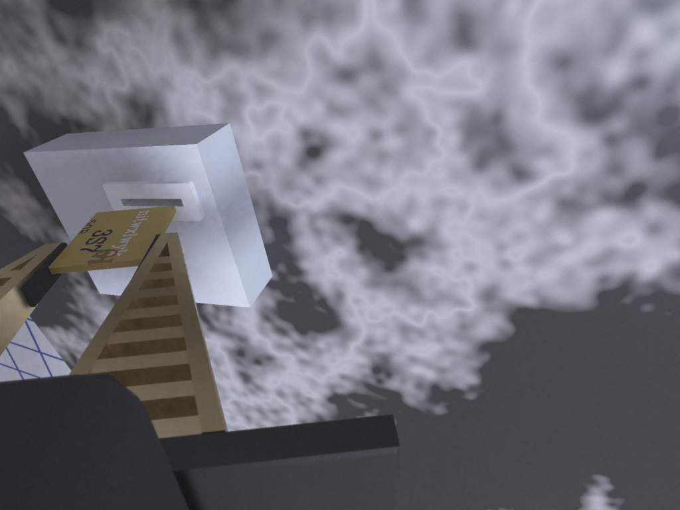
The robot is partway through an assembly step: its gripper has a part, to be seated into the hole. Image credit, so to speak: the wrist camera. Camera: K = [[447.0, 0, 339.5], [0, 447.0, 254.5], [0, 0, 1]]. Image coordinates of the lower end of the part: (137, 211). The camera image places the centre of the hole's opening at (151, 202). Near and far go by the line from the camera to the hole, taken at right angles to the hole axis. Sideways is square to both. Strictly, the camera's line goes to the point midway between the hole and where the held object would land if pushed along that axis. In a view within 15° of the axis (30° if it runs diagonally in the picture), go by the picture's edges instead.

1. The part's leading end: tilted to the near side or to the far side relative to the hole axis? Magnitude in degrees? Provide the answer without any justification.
20° to the far side
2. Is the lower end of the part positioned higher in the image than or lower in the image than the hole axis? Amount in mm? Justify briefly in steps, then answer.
Leading end at (137, 211), hole at (151, 202)
Gap along the axis ≈ 6.9 mm
Pushed straight in, it lands at (151, 201)
Its miss has a component of 0.7 px toward the top of the picture
Scale that way ≈ 3.26 px/mm
Offset = 0.7 / 3.26 = 0.2 mm
Final answer: 0.2 mm higher
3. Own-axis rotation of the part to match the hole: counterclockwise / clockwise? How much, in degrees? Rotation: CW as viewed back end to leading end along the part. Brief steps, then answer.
Across its leading end, its midline runs from (98, 215) to (175, 208)
Matched to the hole, that would run from (99, 218) to (174, 205)
So it's rolled about 5° clockwise
Final answer: 5° counterclockwise
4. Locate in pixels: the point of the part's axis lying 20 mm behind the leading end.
(114, 243)
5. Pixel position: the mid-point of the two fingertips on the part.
(115, 246)
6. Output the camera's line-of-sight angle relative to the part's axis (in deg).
32
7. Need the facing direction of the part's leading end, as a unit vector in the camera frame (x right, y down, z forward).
[-0.08, -0.51, 0.85]
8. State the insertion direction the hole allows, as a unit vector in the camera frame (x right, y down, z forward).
[0.30, -0.54, 0.78]
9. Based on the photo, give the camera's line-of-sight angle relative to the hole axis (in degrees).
49
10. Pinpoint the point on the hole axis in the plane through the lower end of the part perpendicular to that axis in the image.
(137, 212)
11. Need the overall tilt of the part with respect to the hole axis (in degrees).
22
